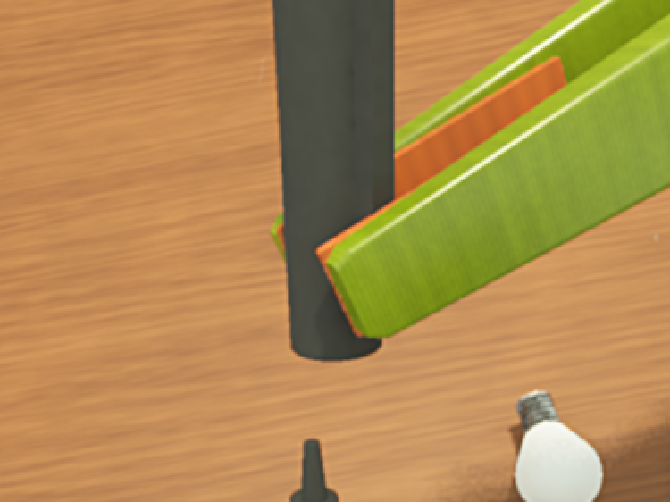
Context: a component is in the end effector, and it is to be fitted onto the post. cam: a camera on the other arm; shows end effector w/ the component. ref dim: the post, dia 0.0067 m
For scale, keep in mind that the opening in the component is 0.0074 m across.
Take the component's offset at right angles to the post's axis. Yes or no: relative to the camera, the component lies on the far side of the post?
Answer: Yes

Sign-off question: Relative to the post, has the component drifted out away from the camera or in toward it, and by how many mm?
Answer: Out away from the camera, 7.1 mm

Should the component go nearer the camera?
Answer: Yes

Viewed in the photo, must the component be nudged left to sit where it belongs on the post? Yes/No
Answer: Yes
